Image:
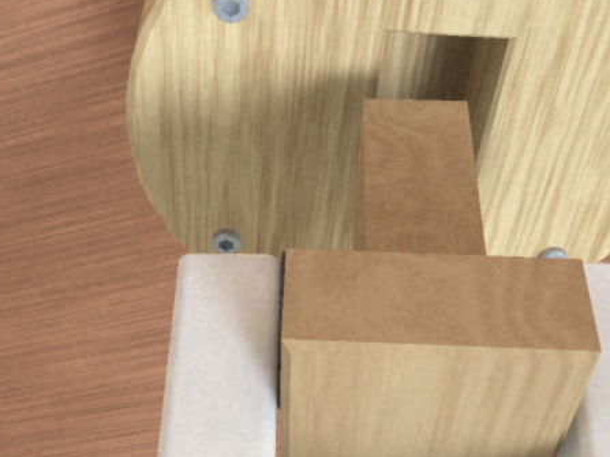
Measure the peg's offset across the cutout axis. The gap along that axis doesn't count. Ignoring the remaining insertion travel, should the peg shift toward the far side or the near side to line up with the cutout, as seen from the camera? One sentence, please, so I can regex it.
It should shift toward the near side.

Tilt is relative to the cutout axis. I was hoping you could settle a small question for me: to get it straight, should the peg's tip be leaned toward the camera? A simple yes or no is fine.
No

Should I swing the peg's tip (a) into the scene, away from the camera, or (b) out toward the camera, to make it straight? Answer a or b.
a

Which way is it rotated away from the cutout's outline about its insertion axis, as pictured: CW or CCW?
CCW

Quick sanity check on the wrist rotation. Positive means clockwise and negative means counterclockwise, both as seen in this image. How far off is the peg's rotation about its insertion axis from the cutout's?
-2.9°

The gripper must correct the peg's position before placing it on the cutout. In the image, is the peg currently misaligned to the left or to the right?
To the left

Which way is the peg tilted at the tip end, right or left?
Right
